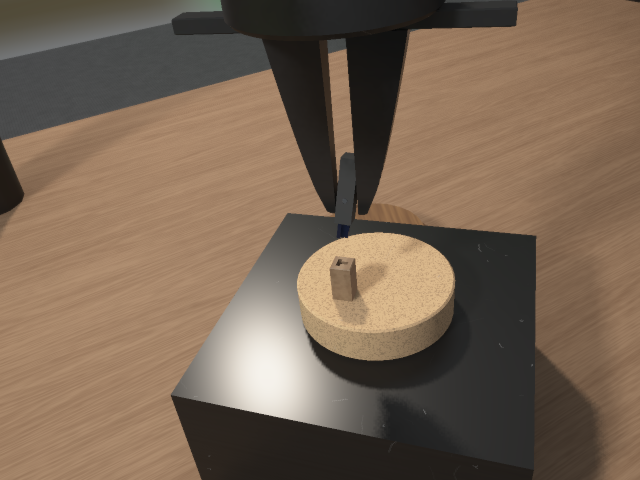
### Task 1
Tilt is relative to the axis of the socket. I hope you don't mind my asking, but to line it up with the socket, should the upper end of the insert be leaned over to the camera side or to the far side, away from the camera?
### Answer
Camera side

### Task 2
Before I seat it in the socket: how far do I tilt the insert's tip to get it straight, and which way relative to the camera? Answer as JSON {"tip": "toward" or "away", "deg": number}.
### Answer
{"tip": "away", "deg": 12}

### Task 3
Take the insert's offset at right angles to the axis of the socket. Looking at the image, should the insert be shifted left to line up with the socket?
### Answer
Yes

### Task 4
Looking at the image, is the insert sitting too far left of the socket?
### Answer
No

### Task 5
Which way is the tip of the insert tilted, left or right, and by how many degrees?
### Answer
Left, 10 degrees

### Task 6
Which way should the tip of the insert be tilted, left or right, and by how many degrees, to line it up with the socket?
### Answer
Right, 10 degrees

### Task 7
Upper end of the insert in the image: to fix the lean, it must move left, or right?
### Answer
left
